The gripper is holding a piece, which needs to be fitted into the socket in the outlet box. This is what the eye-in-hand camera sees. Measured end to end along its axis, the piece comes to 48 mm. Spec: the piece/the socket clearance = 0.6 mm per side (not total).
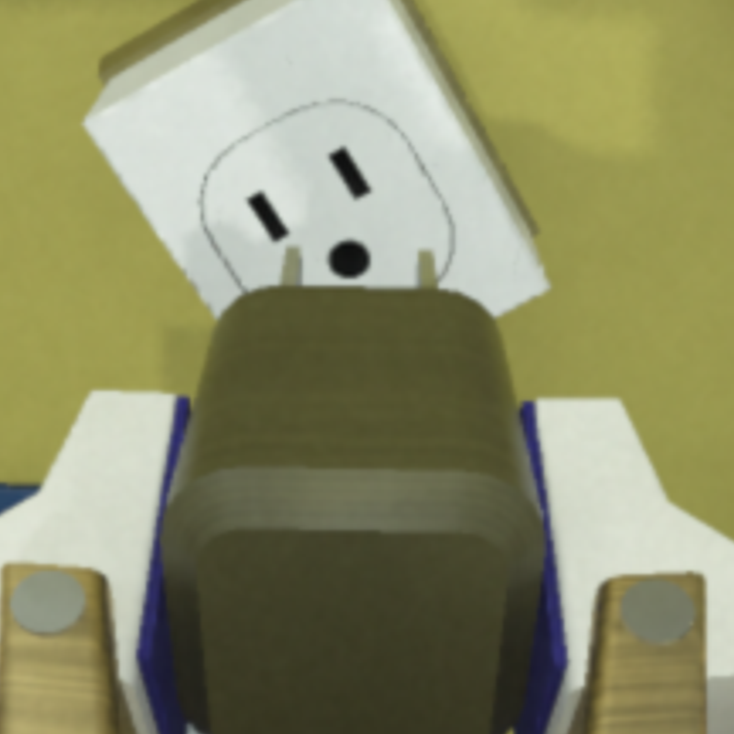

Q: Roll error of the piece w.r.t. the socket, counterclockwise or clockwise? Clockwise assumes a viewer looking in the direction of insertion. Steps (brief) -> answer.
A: Across its tip, its midline runs from (287, 321) to (429, 324)
Matched to the socket, that would run from (297, 353) to (421, 291)
So it's rolled about 30° clockwise
Answer: clockwise
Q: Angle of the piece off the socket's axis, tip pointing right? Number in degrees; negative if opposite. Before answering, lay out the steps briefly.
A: Tip at (358, 323)
30 mm back along its center line: (354, 499)
If it were straight, that would be at (365, 509)
The difference has a component of 11.3 px left
At about 13.09 px/mm, that's 11.3 / 13.09 = 0.9 mm
Its tail end leans asin(0.9 / 30) = 2° that way, so its tip points right
Answer: +2
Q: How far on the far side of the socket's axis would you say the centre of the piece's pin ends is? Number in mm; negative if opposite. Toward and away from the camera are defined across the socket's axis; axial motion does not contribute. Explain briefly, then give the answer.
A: Tip at (358, 323), socket at (327, 225)
Gap along the axis ≈ 41.4 mm
Pushed straight in, it lands at (352, 172)
Its miss has a component of 53.2 px toward the camera
Scale that way ≈ 6.88 px/mm
Offset = 53.2 / 6.88 = 7.7 mm
Answer: -7.7
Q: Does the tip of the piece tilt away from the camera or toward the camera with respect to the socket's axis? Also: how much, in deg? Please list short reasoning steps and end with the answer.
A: Tip at (358, 323)
30 mm back along its center line: (354, 499)
If it were straight, that would be at (365, 509)
The difference has a component of 10.3 px toward the camera
At about 10.16 px/mm, that's 10.3 / 10.16 = 1.0 mm
Its tail end leans asin(1.0 / 30) = 2° that way, so its tip points away from the camera
Answer: away, 2 deg
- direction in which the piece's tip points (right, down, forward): [0.00, -0.32, 0.95]
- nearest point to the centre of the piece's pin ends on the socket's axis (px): (325, 388)
